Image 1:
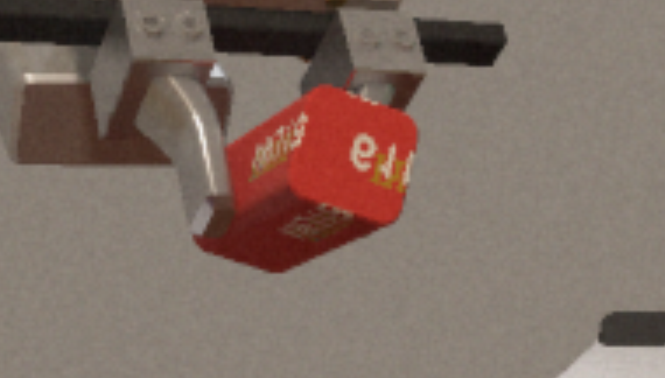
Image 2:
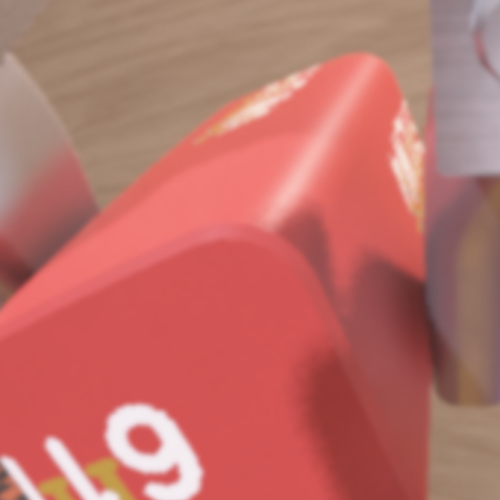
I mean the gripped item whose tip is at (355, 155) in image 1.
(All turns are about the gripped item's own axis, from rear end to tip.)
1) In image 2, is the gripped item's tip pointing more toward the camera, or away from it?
away

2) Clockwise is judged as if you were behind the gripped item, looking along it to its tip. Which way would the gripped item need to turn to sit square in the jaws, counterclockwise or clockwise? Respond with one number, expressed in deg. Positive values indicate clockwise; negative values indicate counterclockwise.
18
